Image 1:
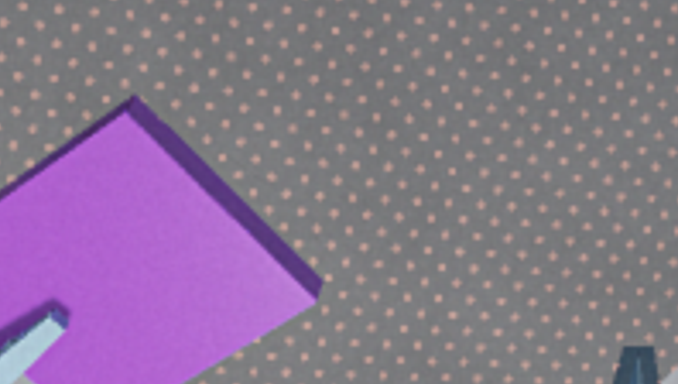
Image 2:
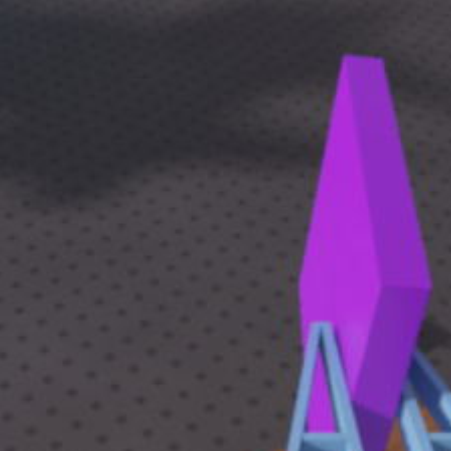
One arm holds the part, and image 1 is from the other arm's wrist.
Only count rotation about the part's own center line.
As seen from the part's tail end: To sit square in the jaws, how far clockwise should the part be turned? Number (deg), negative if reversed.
-5
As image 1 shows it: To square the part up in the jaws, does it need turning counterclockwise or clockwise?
Clockwise
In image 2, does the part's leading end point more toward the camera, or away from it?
Away
